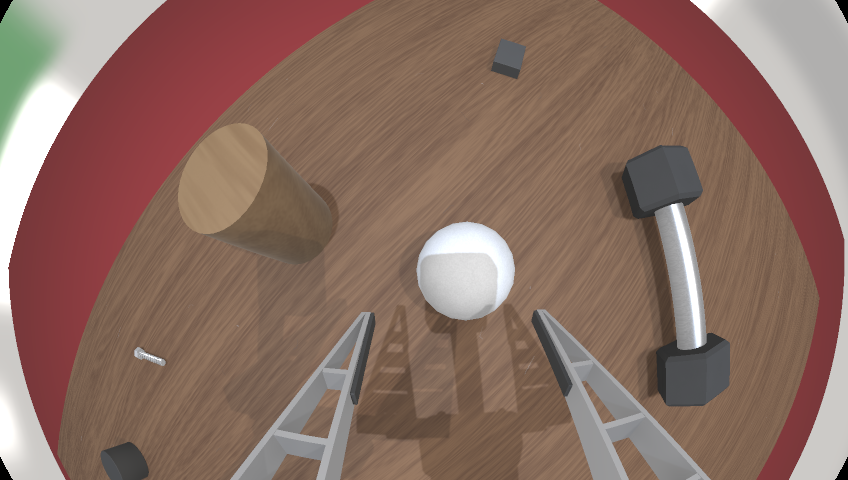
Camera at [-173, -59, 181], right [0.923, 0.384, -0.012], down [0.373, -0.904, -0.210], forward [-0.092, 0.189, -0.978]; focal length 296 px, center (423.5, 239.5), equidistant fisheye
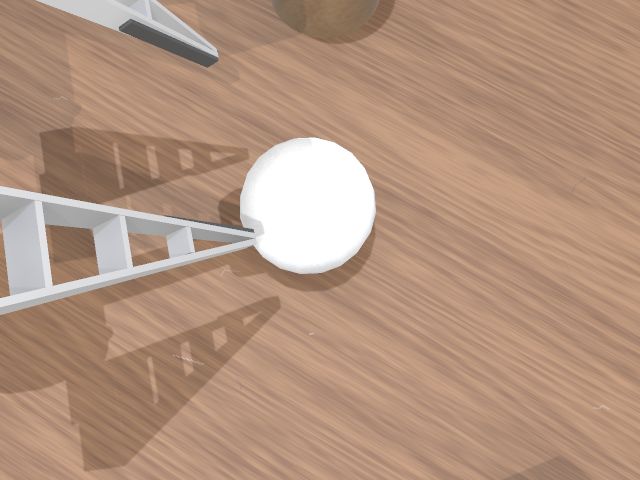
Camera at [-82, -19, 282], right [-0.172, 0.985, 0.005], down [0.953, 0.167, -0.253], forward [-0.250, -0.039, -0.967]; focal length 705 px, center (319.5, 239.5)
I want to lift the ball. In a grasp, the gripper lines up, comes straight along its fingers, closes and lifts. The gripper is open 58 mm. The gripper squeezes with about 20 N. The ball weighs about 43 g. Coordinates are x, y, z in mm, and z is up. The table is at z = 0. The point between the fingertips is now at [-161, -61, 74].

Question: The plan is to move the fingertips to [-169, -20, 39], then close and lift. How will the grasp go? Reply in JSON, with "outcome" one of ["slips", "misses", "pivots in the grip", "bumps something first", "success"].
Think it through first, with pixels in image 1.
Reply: Open fingertips: [406, 232] and [520, 232]
Their height above the table: 39 mm
Way in: clear.
The fingers overlap it by 16 mm from their tips.
They meet a corner or a slope.
That's too steep for friction to hold.
Answer: {"outcome": "slips"}

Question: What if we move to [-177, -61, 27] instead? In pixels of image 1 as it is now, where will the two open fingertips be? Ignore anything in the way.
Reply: [363, 301] and [474, 301]

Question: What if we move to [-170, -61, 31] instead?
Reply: [373, 306] and [488, 306]

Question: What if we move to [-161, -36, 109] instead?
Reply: [390, 231] and [600, 232]

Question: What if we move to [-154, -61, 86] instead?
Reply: [390, 329] and [563, 323]

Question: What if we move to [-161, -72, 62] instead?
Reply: [370, 340] and [513, 339]

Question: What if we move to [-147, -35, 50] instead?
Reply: [437, 273] and [559, 271]

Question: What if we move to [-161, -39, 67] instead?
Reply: [400, 264] and [544, 263]

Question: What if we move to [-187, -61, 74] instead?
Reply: [313, 288] and [468, 290]
